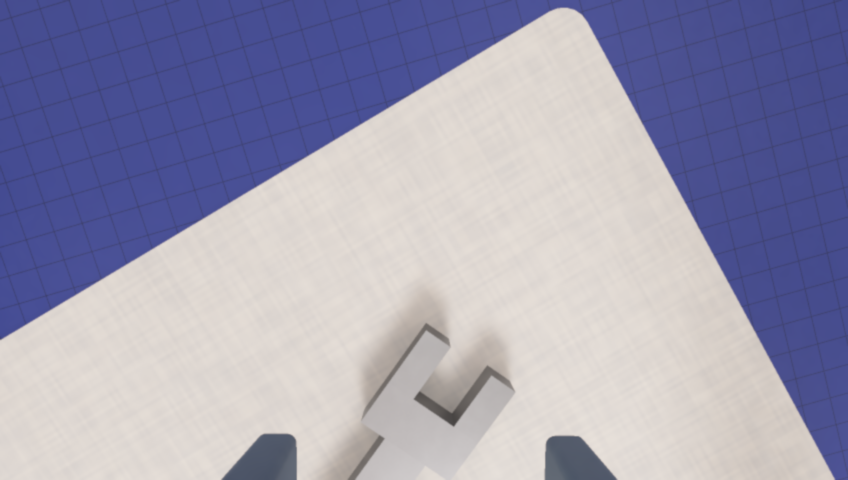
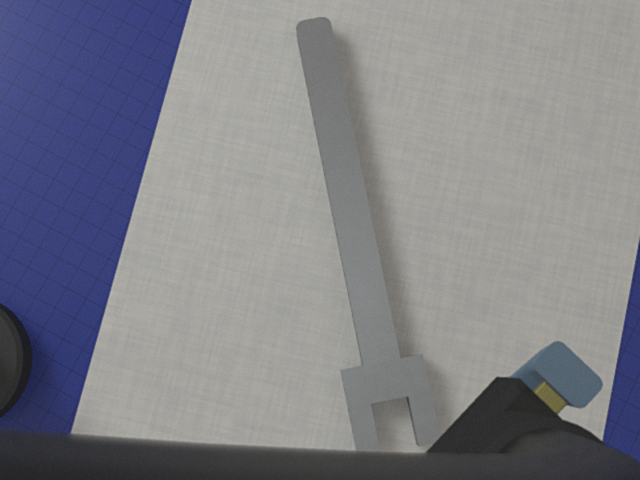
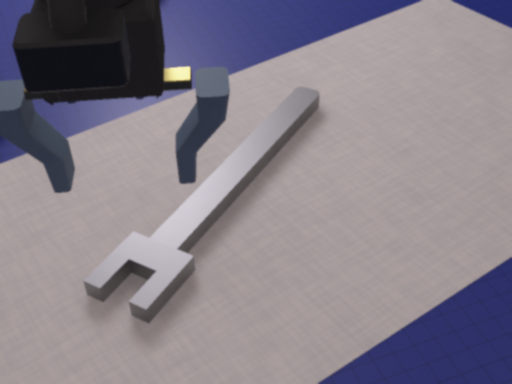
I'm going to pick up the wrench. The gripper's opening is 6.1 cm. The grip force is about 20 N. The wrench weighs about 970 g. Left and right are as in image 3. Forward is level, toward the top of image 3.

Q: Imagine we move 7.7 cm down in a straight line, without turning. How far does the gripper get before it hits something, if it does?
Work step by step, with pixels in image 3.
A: Path of the gripper's tip: [126, 175] to [143, 267]
Height above the table: 12.4 cm to 4.8 cm
Nothing is in the way.
Answer: All the way
